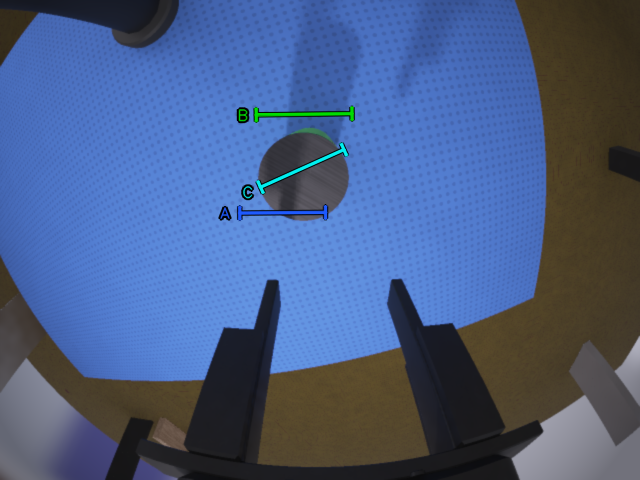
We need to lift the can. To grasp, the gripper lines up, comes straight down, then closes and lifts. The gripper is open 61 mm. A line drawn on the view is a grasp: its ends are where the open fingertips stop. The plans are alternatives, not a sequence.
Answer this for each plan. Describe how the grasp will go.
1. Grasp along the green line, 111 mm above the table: The fingers miss it, and close on air.
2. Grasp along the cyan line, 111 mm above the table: It's held firmly, and lifts cleanly.
